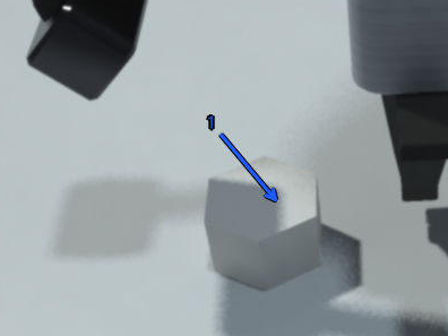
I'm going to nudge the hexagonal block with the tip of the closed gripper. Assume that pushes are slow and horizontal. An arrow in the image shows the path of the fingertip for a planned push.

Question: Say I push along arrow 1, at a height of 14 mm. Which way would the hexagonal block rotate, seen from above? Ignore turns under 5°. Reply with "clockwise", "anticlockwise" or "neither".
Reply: clockwise
